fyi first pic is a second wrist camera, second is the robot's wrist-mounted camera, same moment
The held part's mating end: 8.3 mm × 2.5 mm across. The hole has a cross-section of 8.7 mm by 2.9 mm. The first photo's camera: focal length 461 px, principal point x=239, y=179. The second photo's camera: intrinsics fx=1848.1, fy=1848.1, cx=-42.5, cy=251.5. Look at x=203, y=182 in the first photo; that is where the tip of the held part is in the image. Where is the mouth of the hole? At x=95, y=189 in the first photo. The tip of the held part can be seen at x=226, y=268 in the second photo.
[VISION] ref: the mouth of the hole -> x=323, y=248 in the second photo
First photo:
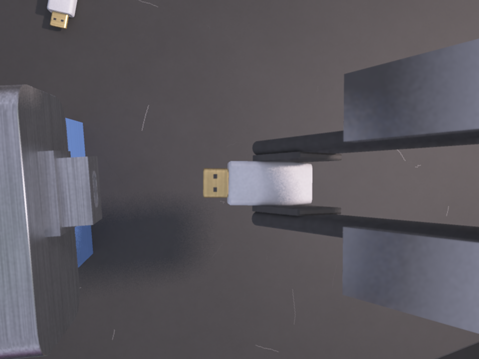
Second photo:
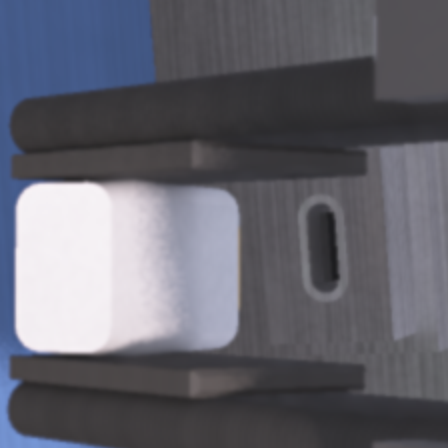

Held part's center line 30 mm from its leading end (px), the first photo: x=308, y=183
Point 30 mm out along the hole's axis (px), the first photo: x=203, y=182
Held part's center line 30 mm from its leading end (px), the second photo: x=64, y=267
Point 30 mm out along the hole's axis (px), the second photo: x=206, y=271
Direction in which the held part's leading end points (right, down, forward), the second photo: [0.49, 0.01, 0.87]
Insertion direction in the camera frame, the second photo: [0.49, -0.06, 0.87]
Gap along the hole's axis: 0.0300 m
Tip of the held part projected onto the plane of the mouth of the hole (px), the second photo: x=340, y=245
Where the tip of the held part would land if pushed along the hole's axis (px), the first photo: x=93, y=190

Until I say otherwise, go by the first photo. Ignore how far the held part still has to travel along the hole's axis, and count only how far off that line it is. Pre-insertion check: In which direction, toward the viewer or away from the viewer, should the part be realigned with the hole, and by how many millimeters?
Away from the viewer, 1.8 mm

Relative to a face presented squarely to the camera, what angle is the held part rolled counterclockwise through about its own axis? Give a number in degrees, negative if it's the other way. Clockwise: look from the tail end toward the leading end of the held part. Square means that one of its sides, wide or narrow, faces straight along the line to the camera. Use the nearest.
0.1

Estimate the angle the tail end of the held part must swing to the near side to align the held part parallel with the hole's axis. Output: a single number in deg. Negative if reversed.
-0.1

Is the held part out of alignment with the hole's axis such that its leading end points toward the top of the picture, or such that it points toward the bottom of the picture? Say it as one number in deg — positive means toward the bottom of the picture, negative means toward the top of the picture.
-4.2

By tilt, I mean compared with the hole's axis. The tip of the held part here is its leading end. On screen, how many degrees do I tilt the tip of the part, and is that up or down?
4.2°, down
